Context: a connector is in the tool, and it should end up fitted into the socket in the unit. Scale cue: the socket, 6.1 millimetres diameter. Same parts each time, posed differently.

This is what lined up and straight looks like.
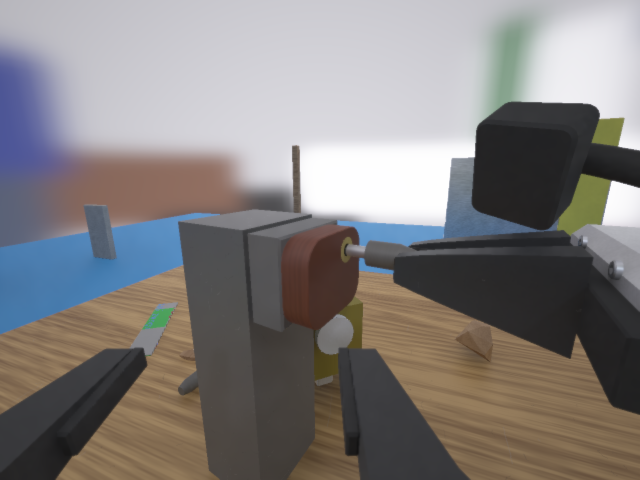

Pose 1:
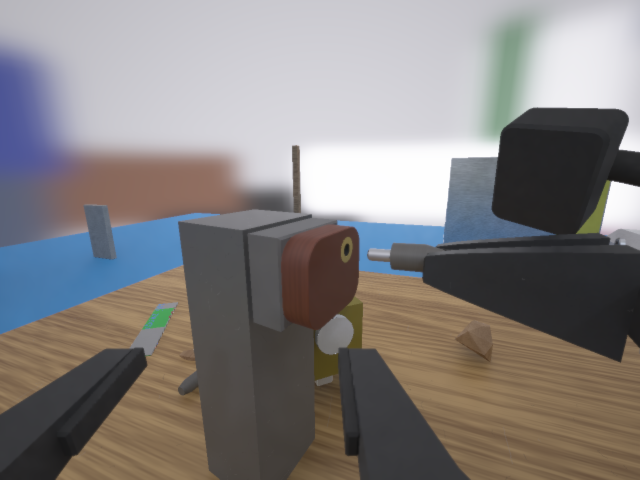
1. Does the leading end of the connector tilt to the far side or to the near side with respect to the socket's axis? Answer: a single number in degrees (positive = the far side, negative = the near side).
-4
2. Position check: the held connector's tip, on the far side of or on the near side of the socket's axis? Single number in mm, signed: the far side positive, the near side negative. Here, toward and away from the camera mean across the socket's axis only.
1.0

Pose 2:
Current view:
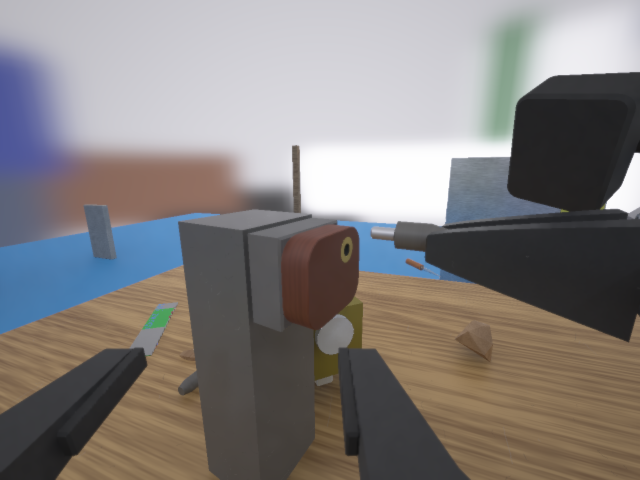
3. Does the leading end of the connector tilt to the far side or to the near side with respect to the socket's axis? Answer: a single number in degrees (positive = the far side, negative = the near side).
-6
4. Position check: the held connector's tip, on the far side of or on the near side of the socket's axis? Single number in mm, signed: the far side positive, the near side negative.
-1.9

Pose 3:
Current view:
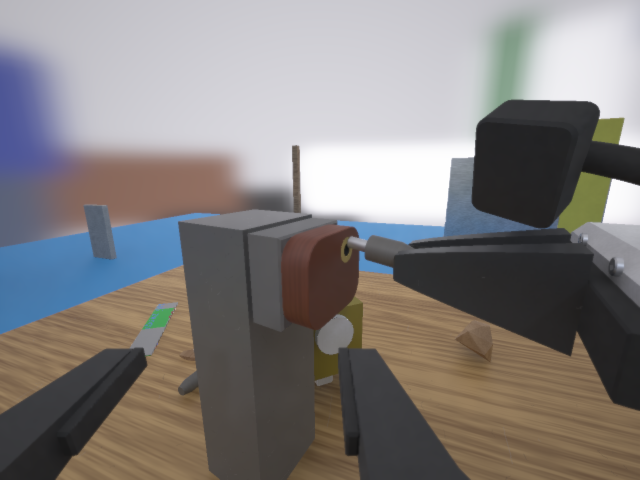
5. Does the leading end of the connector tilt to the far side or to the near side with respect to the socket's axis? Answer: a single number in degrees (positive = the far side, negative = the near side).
2
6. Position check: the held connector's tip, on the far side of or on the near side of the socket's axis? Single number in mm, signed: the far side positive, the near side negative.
0.3

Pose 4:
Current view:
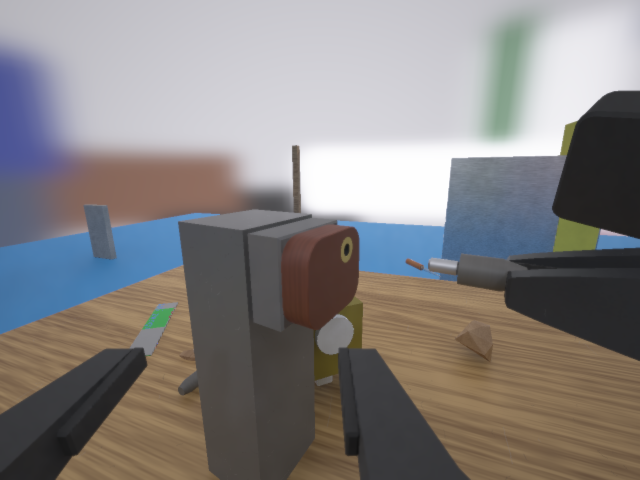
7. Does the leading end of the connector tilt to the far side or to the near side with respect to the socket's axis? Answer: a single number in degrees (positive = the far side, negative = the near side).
0
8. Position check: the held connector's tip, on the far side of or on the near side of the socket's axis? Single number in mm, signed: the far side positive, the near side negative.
-0.9

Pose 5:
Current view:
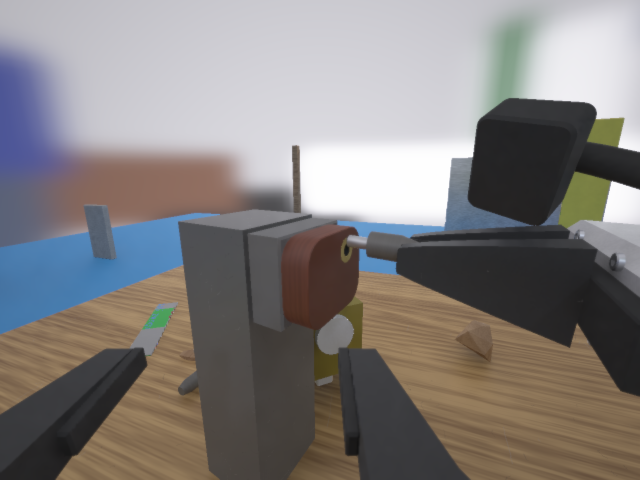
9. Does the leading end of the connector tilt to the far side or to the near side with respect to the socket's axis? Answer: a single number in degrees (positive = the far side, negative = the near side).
-3
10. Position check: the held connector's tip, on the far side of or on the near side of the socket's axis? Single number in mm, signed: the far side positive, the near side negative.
-1.0

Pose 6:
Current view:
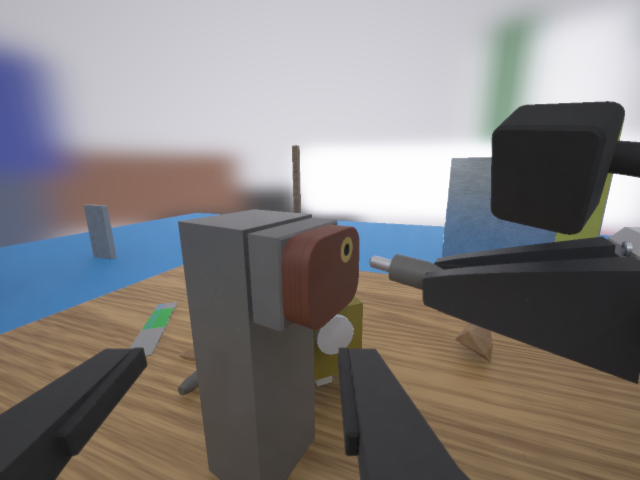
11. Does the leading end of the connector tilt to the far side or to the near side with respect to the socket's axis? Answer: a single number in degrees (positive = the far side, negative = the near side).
5
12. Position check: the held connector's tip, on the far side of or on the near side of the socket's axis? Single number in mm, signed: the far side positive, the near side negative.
1.6

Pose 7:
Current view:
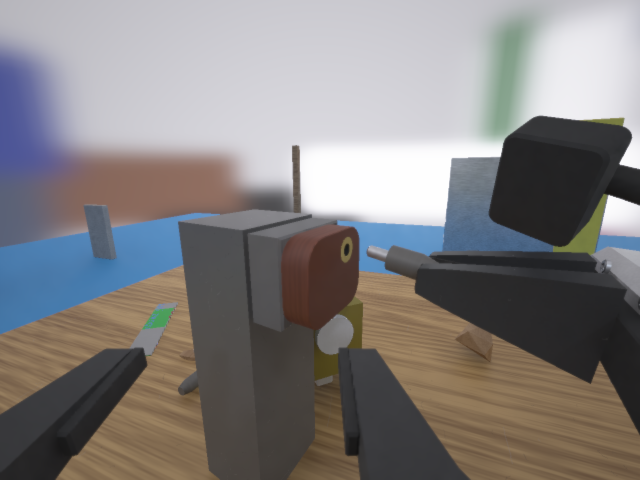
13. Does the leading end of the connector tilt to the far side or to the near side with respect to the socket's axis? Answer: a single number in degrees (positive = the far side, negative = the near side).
2
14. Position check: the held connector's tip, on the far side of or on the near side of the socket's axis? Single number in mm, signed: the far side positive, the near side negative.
5.9
